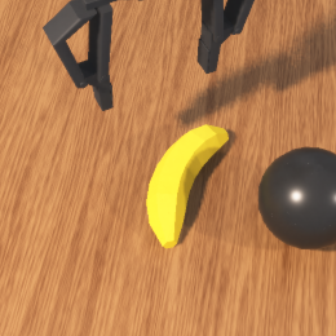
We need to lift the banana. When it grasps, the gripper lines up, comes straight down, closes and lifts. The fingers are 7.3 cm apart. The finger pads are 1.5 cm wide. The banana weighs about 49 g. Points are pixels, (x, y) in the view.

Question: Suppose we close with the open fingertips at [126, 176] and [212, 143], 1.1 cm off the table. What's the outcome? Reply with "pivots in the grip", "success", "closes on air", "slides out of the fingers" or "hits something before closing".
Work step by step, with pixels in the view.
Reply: Way in: a finger hits the banana at [214, 135].
Answer: hits something before closing
